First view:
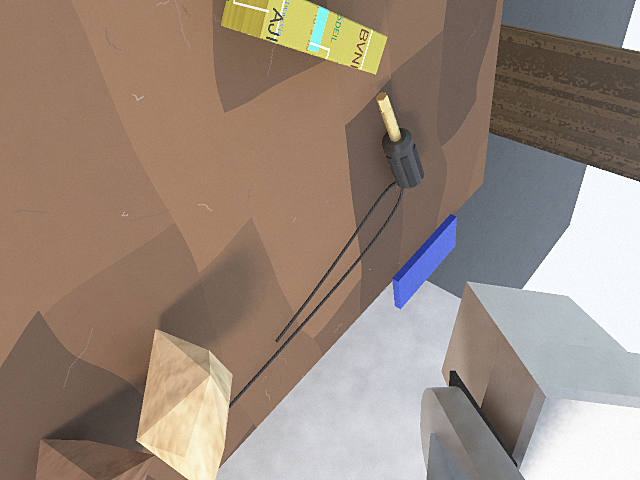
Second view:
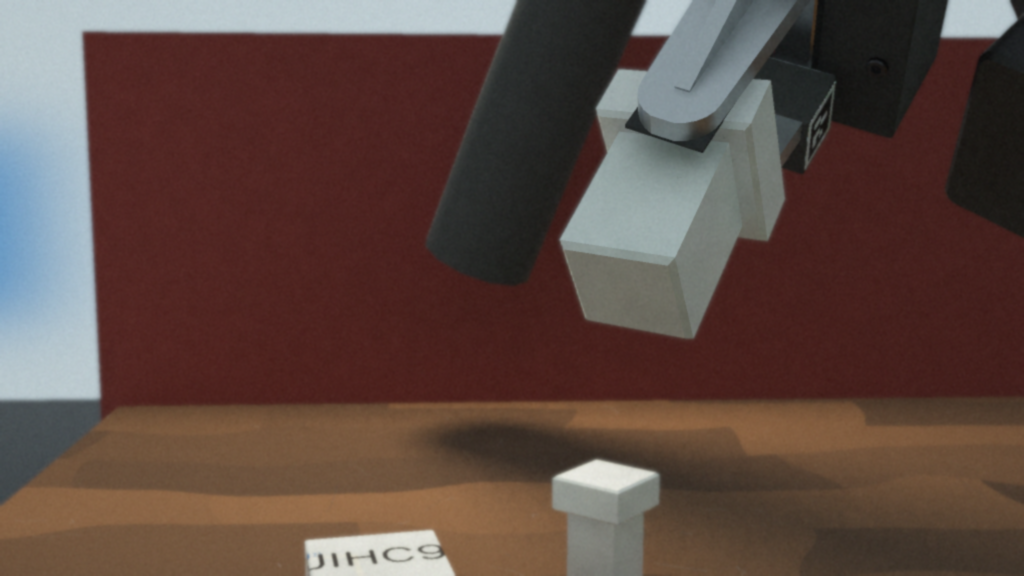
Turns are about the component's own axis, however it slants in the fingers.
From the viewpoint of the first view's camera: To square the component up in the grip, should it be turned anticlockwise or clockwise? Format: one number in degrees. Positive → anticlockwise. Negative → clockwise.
9.0
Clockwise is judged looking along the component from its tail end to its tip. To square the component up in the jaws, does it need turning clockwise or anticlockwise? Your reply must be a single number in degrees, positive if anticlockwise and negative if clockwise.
9.0
